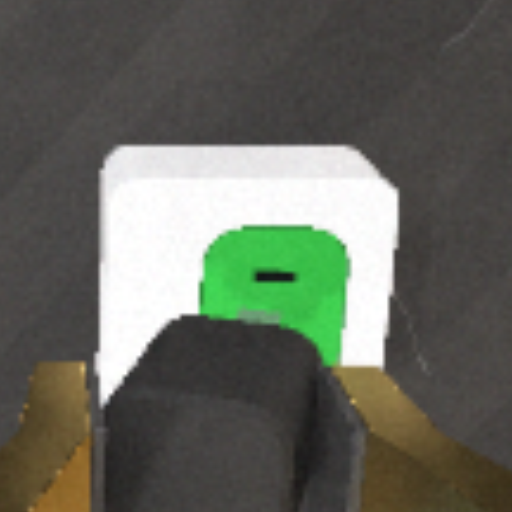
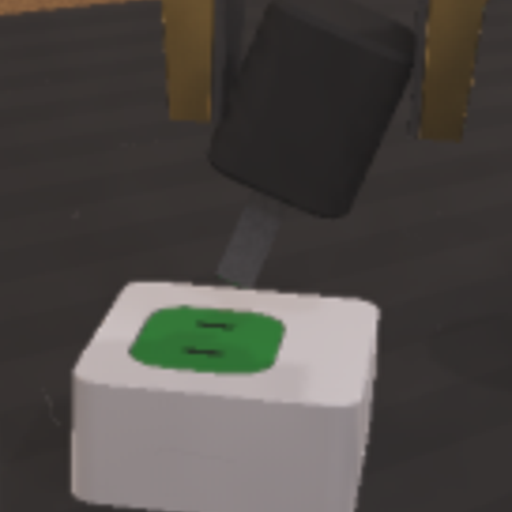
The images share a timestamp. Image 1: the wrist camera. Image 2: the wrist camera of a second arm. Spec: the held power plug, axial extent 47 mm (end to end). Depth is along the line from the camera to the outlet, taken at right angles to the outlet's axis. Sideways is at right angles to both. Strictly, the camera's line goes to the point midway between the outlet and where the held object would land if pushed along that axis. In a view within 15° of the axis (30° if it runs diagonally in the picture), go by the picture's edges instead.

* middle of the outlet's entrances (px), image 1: (272, 312)
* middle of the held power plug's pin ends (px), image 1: (258, 351)
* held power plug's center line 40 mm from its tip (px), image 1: (201, 461)
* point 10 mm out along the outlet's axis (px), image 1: (283, 336)
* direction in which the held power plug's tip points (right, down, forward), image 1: [0.34, -0.30, 0.89]
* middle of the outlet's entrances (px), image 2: (209, 338)
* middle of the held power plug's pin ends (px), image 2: (238, 270)
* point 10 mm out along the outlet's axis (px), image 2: (211, 282)
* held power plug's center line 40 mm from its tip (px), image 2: (332, 55)
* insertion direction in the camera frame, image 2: [-0.04, 0.95, 0.31]
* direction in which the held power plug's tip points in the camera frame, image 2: [-0.37, 0.86, 0.35]
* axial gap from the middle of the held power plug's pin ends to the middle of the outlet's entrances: 12 mm
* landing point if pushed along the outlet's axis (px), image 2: (235, 336)
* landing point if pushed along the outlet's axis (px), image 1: (246, 323)

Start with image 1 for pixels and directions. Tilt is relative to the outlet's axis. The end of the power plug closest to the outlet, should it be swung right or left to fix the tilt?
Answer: It should be swung left.

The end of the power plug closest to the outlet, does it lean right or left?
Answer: It leans right.

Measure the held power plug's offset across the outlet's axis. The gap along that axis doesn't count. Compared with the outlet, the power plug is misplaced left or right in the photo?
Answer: Left

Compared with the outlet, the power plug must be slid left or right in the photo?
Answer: Right

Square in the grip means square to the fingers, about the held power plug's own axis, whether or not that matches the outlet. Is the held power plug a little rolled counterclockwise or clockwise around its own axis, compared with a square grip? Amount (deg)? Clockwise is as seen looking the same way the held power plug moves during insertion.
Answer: 0°

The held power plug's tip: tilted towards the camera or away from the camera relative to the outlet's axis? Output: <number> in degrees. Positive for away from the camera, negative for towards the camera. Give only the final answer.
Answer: 10

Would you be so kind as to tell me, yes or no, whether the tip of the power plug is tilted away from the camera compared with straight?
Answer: Yes

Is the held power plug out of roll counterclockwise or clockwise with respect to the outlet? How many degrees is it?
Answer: 0°
